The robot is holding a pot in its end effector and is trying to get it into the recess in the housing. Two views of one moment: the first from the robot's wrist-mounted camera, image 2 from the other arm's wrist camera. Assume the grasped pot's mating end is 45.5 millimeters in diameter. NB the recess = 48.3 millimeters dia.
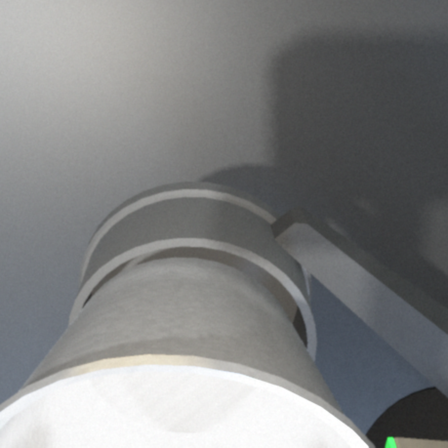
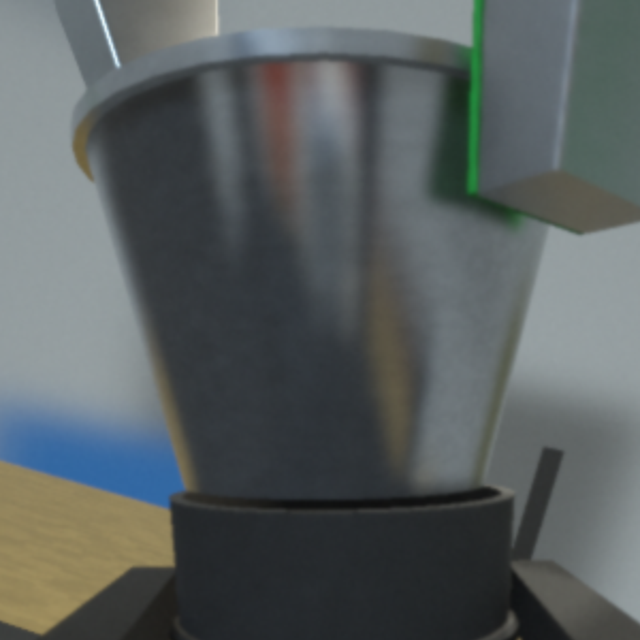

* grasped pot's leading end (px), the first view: (184, 351)
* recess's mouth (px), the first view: (190, 346)
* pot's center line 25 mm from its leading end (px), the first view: (178, 445)
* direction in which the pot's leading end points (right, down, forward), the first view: [0.05, -0.43, 0.90]
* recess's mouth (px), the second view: (343, 491)
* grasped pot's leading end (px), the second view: (335, 482)
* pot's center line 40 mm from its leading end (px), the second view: (330, 193)
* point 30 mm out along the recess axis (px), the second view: (339, 280)
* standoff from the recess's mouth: 0.12 cm
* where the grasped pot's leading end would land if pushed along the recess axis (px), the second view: (335, 490)
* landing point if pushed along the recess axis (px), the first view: (184, 348)
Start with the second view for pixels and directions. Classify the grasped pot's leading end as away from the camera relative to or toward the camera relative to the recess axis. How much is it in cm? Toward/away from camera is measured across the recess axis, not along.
away, 0.06 cm
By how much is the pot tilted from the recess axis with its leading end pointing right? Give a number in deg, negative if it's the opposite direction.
0
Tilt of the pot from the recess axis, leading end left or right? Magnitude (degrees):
0°
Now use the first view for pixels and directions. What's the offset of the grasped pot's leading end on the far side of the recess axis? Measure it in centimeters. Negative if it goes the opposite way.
0.04
